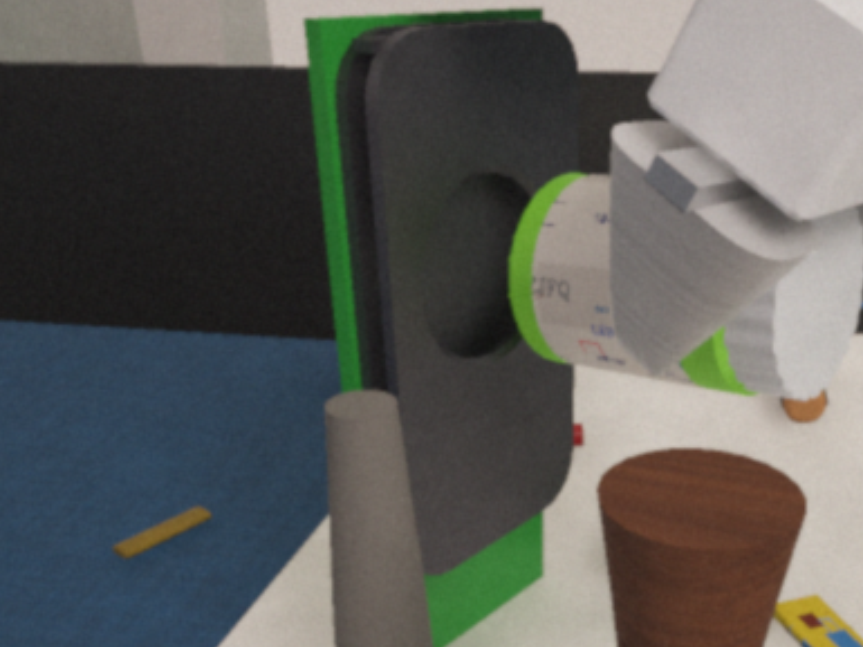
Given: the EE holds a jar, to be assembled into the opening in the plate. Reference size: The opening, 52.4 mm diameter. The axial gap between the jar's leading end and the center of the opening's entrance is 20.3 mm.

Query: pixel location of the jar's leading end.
(564, 269)
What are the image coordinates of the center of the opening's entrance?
(491, 269)
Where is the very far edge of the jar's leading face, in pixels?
(612, 279)
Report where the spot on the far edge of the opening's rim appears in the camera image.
(544, 280)
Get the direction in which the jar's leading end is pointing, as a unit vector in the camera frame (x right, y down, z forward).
[-0.77, -0.21, 0.60]
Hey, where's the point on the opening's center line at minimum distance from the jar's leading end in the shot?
(548, 282)
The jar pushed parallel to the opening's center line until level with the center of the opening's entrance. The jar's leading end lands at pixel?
(508, 256)
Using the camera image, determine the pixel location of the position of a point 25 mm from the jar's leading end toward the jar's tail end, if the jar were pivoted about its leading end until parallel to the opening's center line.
(641, 285)
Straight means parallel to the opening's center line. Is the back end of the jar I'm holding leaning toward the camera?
Yes.
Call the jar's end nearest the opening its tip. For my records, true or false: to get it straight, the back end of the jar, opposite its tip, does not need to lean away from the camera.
False
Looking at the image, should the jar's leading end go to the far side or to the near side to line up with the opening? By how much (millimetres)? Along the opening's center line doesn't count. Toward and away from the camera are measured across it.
near side, 6 mm
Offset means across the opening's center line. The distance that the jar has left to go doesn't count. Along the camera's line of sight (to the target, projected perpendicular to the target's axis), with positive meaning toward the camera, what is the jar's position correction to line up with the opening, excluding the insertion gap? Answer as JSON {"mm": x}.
{"mm": 6}
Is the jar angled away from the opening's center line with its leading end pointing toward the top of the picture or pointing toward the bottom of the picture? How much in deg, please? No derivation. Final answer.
down, 4.5°
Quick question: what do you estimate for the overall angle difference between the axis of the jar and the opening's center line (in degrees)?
5.5°
